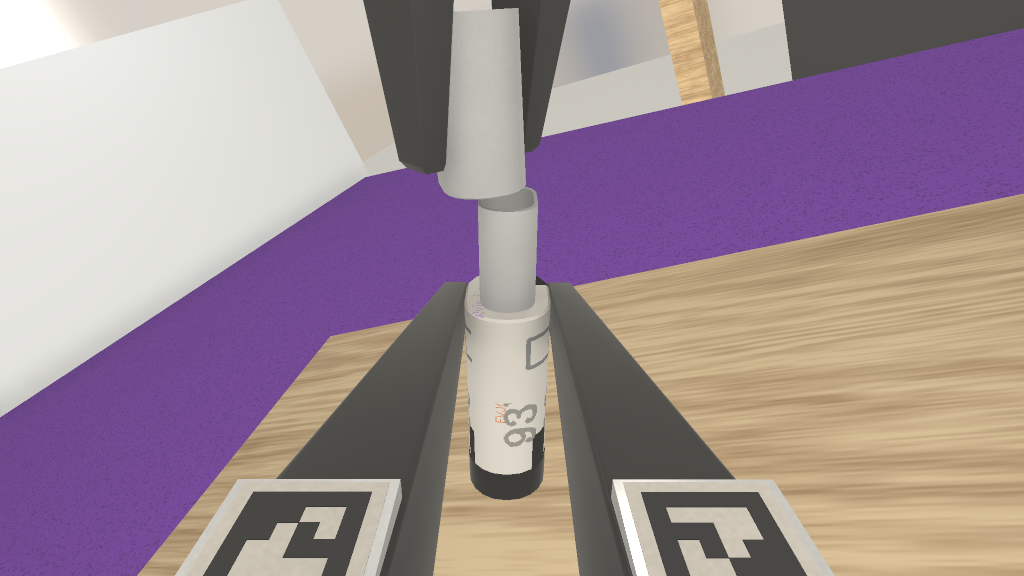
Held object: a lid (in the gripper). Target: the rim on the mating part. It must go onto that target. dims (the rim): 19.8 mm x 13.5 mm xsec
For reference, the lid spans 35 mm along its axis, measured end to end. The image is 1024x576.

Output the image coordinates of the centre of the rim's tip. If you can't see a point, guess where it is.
(507, 197)
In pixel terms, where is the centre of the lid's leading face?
(481, 183)
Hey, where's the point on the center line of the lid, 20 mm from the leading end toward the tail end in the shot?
(473, 90)
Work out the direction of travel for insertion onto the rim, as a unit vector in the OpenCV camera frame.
[-0.01, 0.89, 0.46]
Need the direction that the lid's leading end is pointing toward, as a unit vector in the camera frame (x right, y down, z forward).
[0.05, 0.89, 0.46]
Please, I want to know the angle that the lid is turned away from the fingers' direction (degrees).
5
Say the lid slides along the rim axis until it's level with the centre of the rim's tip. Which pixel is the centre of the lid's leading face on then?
(481, 197)
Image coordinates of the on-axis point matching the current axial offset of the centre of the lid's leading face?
(508, 183)
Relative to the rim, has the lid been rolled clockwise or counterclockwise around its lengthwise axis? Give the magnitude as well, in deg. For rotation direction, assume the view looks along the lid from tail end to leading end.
15° counterclockwise
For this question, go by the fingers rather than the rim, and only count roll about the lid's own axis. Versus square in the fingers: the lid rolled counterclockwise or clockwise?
Clockwise
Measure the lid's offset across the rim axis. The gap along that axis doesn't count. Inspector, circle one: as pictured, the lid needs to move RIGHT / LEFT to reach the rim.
Right
